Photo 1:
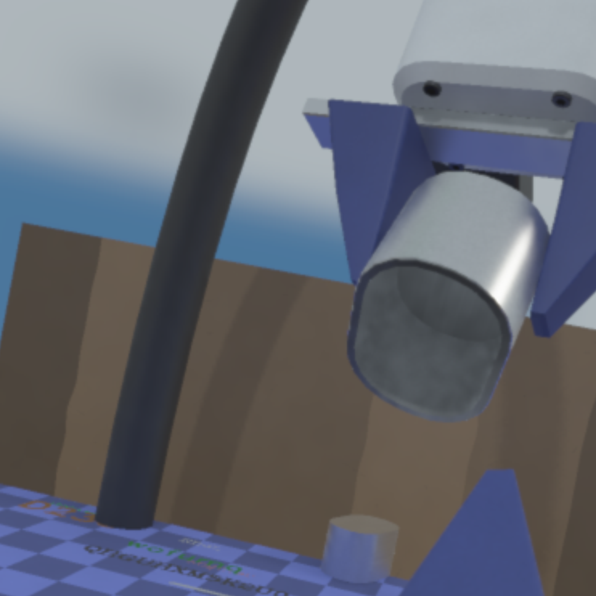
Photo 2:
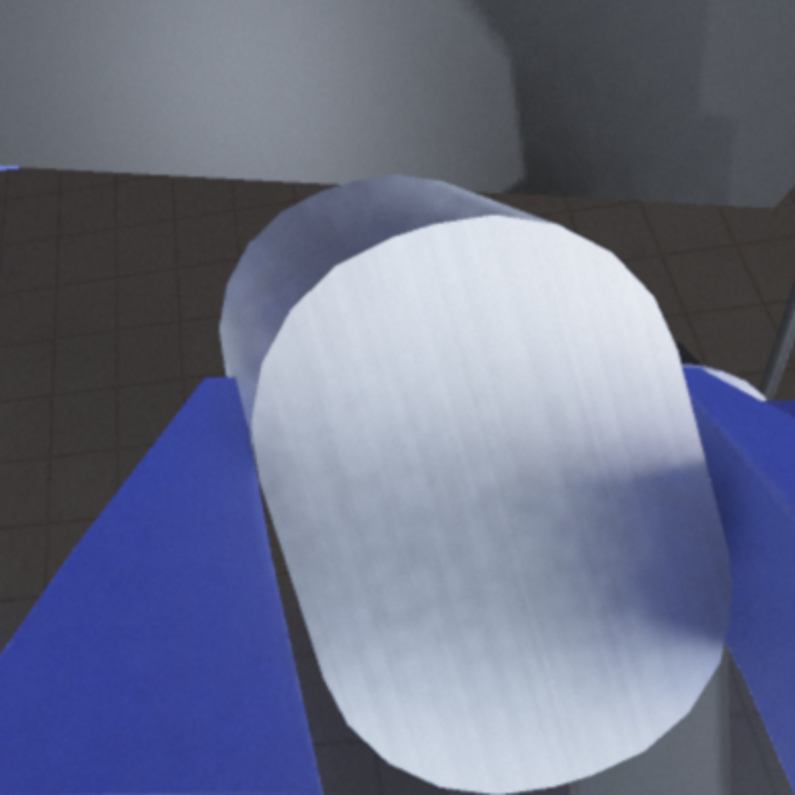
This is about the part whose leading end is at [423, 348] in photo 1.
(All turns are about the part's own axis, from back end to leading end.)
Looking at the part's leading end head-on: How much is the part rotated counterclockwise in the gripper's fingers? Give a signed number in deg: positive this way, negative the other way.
-17

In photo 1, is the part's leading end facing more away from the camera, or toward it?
toward

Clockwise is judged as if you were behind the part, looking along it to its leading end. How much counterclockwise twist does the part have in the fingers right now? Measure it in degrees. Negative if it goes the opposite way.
17

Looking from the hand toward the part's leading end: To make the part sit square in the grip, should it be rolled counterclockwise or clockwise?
clockwise
